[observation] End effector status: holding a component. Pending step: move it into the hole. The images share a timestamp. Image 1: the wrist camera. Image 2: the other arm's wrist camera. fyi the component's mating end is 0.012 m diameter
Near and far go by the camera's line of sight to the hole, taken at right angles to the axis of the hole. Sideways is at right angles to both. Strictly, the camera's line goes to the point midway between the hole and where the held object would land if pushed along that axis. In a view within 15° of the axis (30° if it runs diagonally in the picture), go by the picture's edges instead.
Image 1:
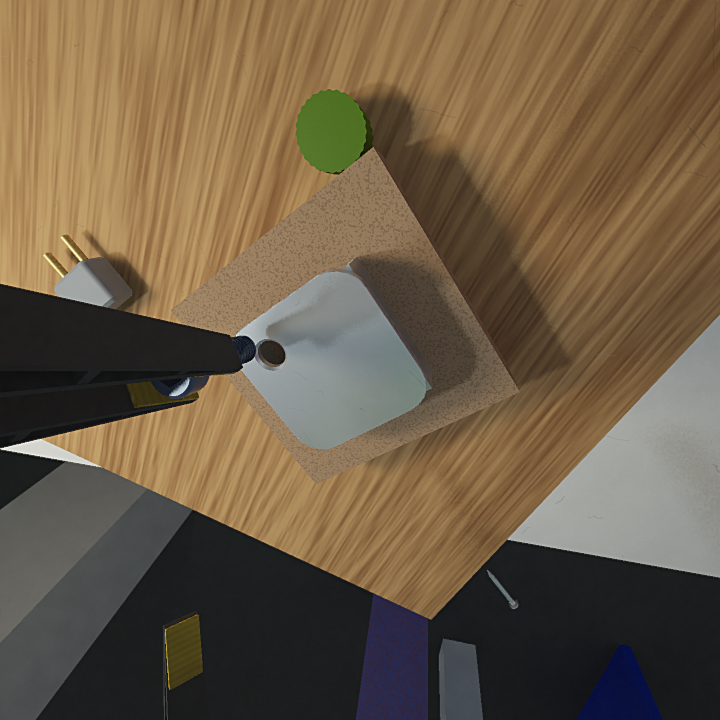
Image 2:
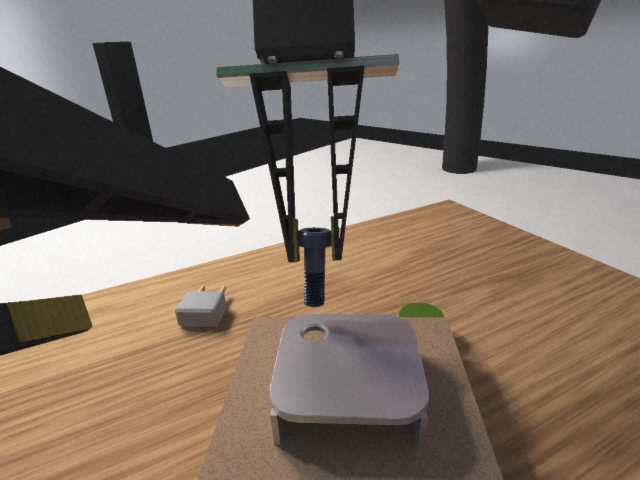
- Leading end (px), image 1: (244, 348)
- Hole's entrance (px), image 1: (270, 355)
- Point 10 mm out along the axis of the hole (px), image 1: (261, 364)
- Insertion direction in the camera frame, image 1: [0.16, -0.39, 0.91]
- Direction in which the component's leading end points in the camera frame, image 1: [0.26, -0.17, 0.95]
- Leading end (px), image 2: (314, 303)
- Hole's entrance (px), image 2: (314, 332)
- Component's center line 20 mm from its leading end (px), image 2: (314, 269)
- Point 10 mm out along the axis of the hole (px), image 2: (313, 317)
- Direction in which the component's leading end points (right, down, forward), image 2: [-0.01, 0.97, 0.23]
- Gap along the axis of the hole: 0.0123 m
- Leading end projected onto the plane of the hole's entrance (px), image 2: (315, 321)
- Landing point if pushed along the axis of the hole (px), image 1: (256, 338)
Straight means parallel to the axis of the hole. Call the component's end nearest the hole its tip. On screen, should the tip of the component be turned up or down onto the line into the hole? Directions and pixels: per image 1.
up
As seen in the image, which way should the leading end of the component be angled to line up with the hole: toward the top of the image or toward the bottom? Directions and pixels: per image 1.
top
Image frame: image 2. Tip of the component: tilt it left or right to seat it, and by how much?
Right by 3°
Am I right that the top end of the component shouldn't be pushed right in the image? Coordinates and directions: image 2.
Yes
